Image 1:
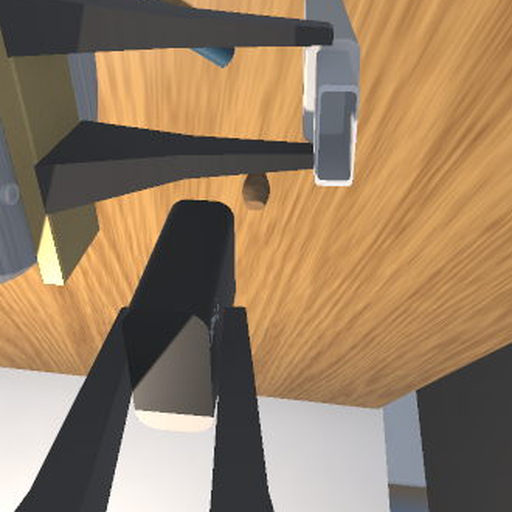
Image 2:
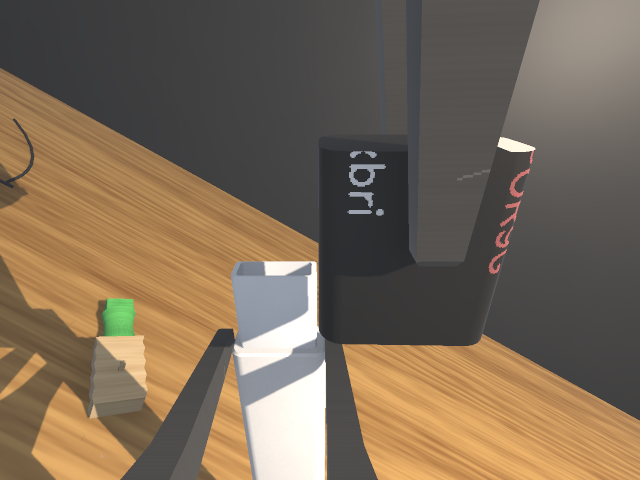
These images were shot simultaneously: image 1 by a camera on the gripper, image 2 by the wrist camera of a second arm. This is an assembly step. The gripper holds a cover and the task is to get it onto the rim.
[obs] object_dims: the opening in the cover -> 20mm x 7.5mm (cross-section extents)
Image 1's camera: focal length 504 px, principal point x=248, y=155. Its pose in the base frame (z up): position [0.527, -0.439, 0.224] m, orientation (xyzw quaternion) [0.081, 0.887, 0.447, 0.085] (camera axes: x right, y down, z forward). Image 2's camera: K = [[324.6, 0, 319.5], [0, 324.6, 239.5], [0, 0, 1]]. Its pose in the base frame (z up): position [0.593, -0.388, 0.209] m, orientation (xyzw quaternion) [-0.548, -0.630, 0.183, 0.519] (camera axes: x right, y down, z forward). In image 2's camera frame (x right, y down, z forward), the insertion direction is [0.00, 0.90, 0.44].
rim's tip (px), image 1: x=336, y=138
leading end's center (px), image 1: x=204, y=254
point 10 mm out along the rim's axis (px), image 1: x=339, y=165
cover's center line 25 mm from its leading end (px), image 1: x=173, y=362
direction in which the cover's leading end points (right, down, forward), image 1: [0.10, -0.45, 0.89]
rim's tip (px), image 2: x=274, y=268
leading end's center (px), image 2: x=395, y=319
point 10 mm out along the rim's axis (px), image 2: x=272, y=228
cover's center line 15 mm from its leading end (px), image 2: x=406, y=233
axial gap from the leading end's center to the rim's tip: 5.0 mm
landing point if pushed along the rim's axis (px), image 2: x=392, y=343
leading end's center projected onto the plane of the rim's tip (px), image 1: x=208, y=238
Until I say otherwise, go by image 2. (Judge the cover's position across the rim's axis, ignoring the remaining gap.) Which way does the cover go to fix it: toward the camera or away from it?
Away from the camera, 23.2 mm.
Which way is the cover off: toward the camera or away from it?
Toward the camera, 23.2 mm.
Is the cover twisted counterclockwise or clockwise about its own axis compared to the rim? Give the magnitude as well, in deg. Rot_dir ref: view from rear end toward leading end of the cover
clockwise, 1 deg
